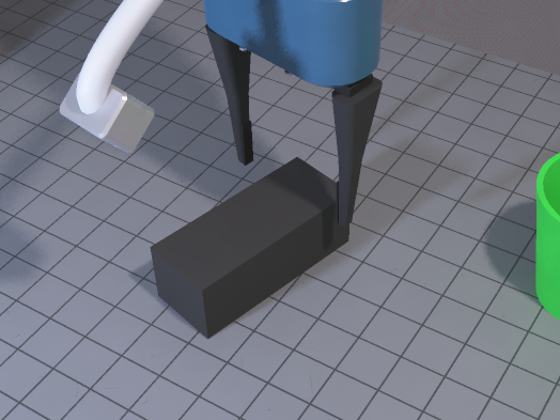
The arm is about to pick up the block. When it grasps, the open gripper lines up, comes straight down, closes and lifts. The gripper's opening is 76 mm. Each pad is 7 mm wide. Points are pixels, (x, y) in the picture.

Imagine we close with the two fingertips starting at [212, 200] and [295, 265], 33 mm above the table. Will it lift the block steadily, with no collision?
Yes
